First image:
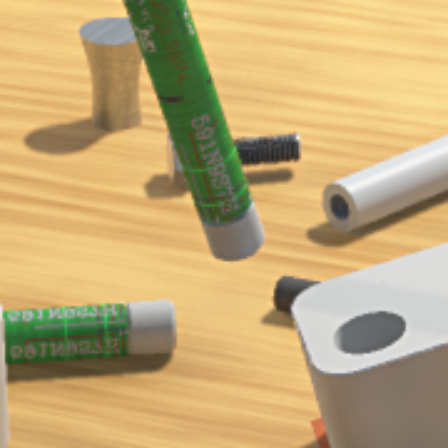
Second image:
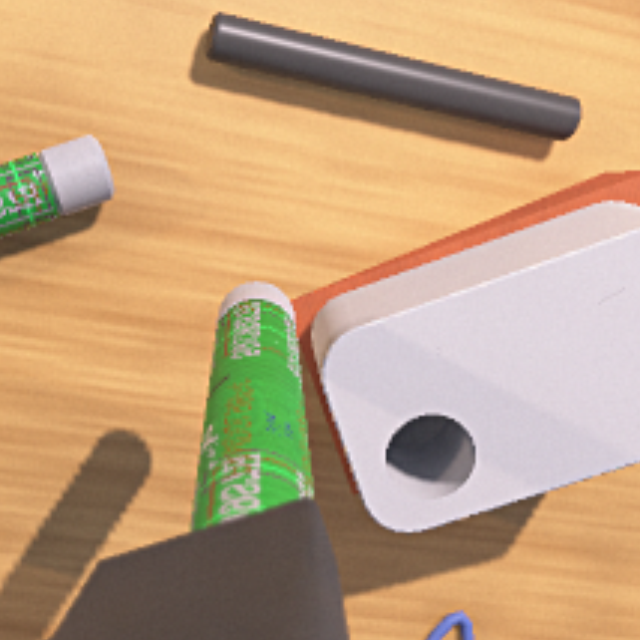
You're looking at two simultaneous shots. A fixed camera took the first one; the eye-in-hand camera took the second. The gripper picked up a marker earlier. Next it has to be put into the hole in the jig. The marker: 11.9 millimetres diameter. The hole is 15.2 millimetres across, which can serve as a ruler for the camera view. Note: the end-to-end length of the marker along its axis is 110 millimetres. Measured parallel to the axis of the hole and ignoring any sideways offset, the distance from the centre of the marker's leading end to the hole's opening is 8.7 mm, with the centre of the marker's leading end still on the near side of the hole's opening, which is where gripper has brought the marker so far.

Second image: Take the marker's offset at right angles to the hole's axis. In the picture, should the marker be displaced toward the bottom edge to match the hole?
Yes
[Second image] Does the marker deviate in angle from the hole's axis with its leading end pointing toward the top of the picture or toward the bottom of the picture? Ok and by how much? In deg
Up, 6°
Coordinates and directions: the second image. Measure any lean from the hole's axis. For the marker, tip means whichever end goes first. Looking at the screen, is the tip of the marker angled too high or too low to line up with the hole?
Too high
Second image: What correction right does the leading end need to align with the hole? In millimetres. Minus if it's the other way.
30
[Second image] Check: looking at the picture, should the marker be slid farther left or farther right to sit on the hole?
Farther right
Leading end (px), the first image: (239,247)
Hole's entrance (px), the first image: (369,332)
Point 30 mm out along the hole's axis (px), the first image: (334,206)
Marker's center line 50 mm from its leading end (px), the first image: (171,50)
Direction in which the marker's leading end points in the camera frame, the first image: [0.25, 0.78, 0.57]
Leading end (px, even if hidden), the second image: (256,317)
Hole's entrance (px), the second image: (430,457)
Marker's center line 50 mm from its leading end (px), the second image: (254,442)
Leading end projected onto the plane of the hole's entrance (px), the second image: (256,307)
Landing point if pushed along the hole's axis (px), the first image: (249,282)
